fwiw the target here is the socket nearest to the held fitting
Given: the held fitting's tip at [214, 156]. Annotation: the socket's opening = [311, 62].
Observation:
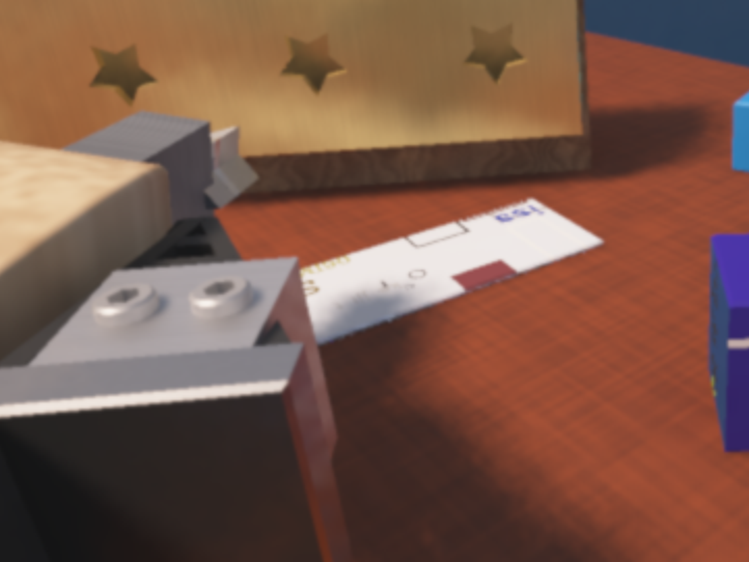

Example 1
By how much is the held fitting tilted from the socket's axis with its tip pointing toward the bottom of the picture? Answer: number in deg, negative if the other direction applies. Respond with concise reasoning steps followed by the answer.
Tip at [214, 156]
30 mm back along its center line: [110, 226]
If it were straight, that would be at [144, 232]
The difference has a component of 6.5 px toward the top of the picture
At about 6.74 px/mm, that's 6.5 / 6.74 = 1.0 mm
Its back end leans asin(1.0 / 30) = 2° that way, so its tip points toward the bottom of the picture
=> +2
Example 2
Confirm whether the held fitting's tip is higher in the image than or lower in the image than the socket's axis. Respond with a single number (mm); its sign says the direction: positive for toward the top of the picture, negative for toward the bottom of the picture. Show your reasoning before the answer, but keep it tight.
Tip at [214, 156], socket at [311, 62]
Gap along the axis ≈ 59.0 mm
Pushed straight in, it lands at [296, 68]
Its miss has a component of 5.6 px toward the bottom of the picture
Scale that way ≈ 4.23 px/mm
Offset = 5.6 / 4.23 = 1.3 mm
=> -1.3
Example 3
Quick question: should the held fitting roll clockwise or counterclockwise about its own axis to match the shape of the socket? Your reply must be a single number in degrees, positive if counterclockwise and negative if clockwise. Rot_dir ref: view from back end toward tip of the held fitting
+10
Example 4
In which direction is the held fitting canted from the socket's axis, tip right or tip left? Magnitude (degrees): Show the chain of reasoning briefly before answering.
Tip at [214, 156]
30 mm back along its center line: [110, 226]
If it were straight, that would be at [144, 232]
The difference has a component of 33.8 px left
At about 7.59 px/mm, that's 33.8 / 7.59 = 4.5 mm
Its back end leans asin(4.5 / 30) = 9° that way, so its tip points right
=> right, 9°
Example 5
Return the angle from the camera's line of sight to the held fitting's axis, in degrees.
33°
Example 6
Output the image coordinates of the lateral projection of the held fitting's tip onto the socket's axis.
[235, 148]
